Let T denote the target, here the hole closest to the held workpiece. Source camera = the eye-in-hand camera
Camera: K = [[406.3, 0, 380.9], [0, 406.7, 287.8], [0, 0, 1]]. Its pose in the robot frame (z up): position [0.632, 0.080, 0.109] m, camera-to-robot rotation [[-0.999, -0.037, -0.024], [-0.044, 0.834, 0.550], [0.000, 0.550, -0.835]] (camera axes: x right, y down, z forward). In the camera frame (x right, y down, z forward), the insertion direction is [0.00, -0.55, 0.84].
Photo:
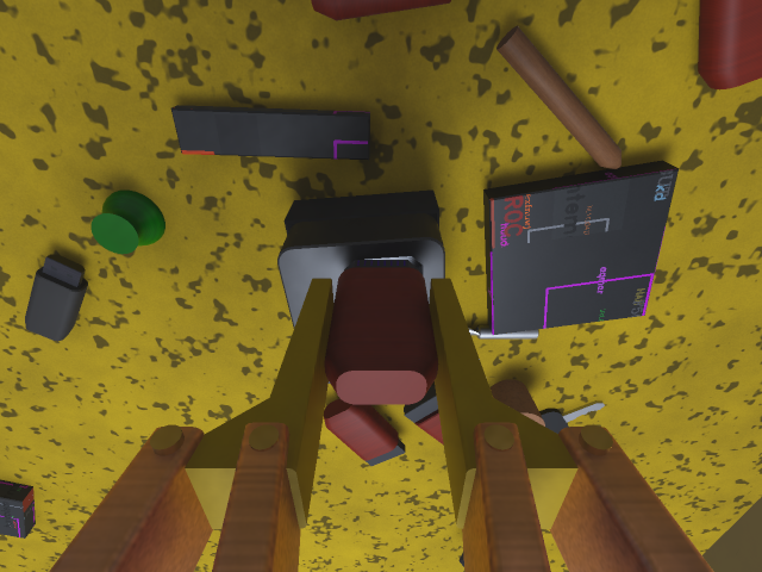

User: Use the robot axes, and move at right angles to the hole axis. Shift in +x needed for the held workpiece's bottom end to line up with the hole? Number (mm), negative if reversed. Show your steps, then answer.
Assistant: Move right ≈ 1.5 mm, along [-1.00, -0.06, 0.00]
Move away from the camera ≈ 0.7 mm, along [-0.06, 1.00, 0.00]
x: 1.5 × -1.0 + 0.7 × -0.06 = -1.5 mm
Answer: -1.5

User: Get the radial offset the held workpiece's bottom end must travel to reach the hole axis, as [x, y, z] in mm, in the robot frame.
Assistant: [-1.6, 0.6, 0.0]

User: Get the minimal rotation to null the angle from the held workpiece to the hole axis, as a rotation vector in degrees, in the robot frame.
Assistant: [0, 0, 0]

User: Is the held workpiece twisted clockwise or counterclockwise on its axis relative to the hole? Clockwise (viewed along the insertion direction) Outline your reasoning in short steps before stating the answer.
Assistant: Across its tip, its midline runs from (344, 271) to (418, 271)
Matched to the hole, that would run from (344, 273) to (418, 268)
So it's rolled about 4° clockwise
Answer: clockwise

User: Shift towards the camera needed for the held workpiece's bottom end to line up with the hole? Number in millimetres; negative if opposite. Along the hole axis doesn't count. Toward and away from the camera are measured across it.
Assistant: -0.7

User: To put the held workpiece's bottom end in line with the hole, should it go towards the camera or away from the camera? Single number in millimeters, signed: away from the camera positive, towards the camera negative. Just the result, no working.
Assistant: 0.7

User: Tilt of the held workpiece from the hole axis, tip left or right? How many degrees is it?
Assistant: 0 degrees

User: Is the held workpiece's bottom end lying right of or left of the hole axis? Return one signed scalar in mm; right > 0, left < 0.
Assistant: -1.5

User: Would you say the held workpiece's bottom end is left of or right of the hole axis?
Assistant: left

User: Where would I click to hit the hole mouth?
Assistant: (386, 270)

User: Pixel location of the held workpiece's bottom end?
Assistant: (381, 271)

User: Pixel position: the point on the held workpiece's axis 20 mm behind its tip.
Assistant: (381, 308)

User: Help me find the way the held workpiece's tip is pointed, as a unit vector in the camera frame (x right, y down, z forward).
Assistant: [0.00, -0.55, 0.84]

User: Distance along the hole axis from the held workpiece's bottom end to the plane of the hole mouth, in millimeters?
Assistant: 1.9 mm

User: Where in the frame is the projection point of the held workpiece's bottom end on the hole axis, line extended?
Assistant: (386, 273)

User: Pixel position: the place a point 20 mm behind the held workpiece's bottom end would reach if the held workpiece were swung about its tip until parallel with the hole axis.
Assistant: (381, 308)

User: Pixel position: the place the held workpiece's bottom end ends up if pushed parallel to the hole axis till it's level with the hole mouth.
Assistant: (381, 268)
